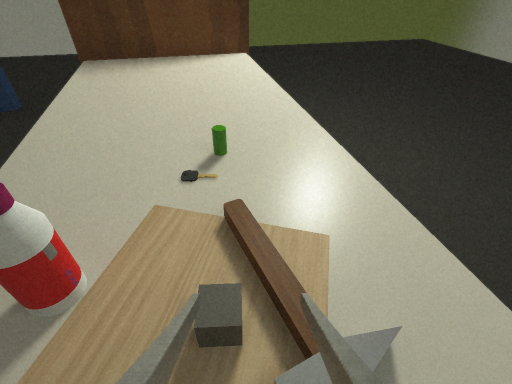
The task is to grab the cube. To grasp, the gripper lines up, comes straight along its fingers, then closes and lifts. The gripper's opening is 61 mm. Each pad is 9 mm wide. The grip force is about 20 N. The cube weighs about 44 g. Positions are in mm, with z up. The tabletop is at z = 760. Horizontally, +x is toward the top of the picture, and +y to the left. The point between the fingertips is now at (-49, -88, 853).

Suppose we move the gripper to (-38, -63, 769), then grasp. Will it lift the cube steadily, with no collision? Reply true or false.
true

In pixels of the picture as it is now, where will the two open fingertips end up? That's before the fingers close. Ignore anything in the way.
(183, 340) and (256, 340)
